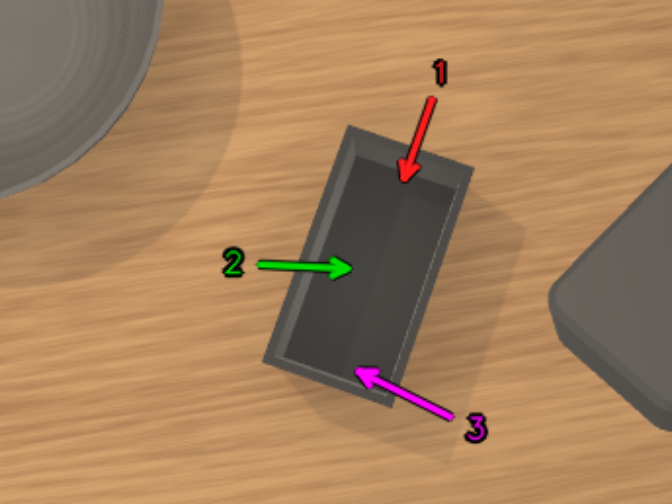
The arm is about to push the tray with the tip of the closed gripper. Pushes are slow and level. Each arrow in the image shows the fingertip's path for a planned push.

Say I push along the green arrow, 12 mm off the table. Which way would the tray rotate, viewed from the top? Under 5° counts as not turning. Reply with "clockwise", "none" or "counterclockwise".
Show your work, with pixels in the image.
The push goes from [260, 264] to [348, 268].
In the image, it goes mostly right.
The center of mass is at [370, 269].
The push's line passes through the center of mass.
Pushing right, through the center of mass, slides it with almost no turn.
Answer: none
